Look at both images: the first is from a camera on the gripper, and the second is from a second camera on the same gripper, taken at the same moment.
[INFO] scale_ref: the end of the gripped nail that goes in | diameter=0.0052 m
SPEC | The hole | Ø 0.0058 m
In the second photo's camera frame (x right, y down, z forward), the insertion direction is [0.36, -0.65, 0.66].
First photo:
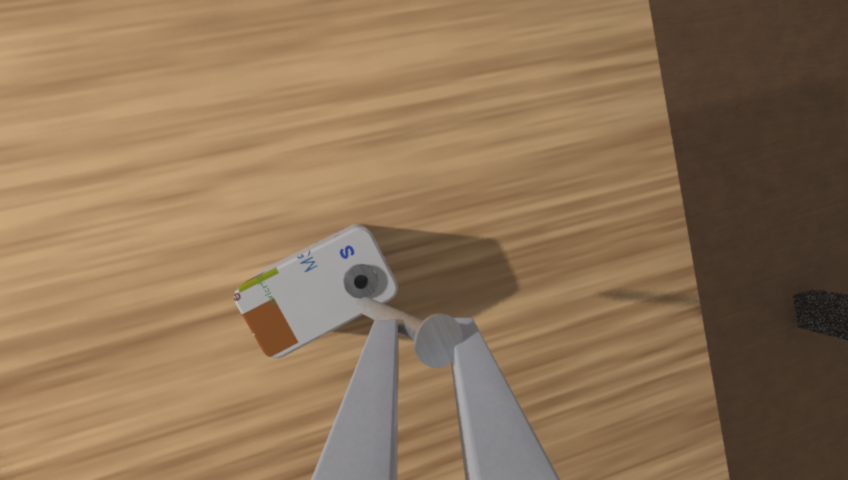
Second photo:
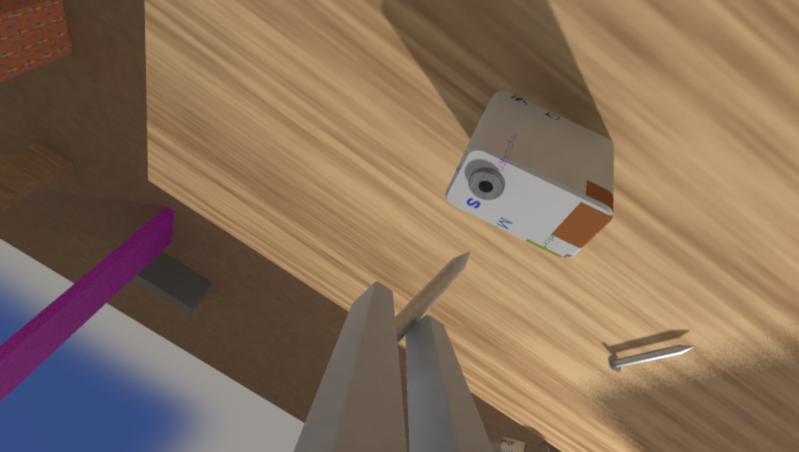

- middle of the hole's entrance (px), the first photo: [361, 281]
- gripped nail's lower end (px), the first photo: [357, 301]
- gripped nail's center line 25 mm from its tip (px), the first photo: [389, 316]
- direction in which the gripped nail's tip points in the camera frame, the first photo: [-0.48, -0.02, 0.88]
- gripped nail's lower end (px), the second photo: [469, 252]
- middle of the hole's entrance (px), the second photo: [485, 186]
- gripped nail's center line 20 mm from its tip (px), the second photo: [438, 285]
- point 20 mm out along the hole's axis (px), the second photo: [473, 221]
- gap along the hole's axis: 0.0336 m
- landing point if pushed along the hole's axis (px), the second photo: [490, 190]
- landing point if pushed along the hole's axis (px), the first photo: [354, 283]
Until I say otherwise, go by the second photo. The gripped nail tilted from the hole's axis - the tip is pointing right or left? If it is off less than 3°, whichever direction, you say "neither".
right
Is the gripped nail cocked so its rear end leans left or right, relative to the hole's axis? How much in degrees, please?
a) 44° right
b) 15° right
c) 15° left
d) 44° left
c
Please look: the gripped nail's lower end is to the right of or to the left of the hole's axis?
right
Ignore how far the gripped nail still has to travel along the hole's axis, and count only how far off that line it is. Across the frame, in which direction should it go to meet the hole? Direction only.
left
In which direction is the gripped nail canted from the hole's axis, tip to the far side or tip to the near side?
far side
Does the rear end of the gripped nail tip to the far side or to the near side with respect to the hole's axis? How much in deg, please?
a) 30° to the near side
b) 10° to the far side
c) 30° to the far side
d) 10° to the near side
d
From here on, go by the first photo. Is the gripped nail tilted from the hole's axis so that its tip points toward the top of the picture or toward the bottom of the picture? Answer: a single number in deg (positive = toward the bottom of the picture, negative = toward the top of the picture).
1
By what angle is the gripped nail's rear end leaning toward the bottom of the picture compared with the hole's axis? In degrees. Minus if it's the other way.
-1
